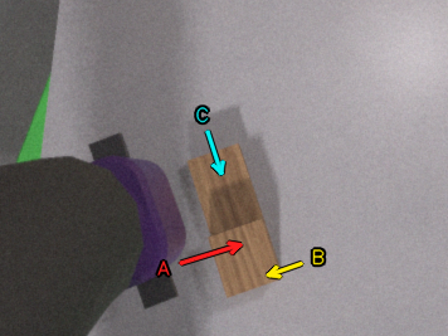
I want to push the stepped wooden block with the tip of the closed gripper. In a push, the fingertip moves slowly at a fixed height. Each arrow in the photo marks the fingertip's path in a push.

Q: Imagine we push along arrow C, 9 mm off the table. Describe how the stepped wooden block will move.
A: It slides along with almost no turn.
